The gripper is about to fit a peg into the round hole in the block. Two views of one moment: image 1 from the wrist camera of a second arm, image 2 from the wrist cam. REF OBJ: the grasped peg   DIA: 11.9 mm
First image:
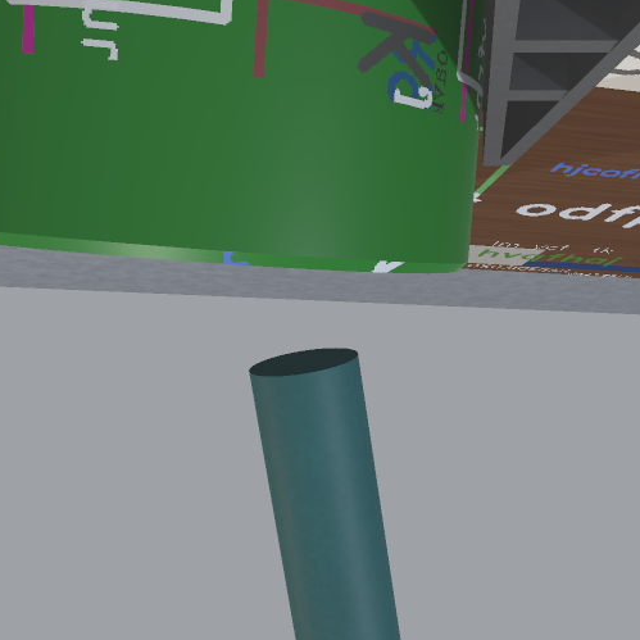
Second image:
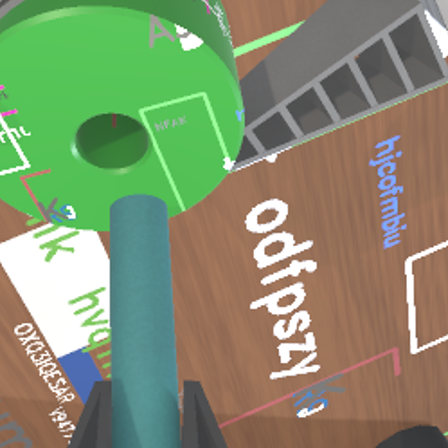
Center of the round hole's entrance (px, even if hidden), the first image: (224, 251)
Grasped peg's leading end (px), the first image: (304, 361)
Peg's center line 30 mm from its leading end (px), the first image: (344, 611)
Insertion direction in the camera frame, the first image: [0.09, -0.99, -0.10]
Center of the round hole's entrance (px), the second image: (111, 144)
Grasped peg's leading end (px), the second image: (138, 209)
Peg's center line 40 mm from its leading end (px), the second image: (145, 409)
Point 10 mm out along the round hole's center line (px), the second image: (110, 177)
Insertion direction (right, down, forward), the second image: [-0.02, -0.63, 0.78]
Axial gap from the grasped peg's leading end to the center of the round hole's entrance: 11.3 mm
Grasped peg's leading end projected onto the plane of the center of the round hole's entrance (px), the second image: (138, 172)
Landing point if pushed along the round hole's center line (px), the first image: (311, 258)
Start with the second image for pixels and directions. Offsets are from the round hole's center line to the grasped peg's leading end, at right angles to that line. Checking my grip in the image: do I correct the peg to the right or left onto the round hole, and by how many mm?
Left, 5.7 mm
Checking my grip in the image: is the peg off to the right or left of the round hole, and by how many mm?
Right, 5.7 mm
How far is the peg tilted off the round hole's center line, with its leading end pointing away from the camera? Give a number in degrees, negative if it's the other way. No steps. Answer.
-13
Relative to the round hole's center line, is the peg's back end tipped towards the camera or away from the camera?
Away
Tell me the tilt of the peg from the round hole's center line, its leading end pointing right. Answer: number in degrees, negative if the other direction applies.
-1
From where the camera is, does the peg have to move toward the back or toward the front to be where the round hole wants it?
front
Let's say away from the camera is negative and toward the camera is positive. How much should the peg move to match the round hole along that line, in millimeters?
+7.7 mm
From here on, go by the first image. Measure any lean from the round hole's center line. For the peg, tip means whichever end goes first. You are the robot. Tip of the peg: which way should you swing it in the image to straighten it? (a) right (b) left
a
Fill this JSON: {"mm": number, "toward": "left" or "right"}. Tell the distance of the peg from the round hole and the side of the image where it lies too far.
{"mm": 9.3, "toward": "right"}
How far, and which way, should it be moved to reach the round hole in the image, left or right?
9.3 mm left
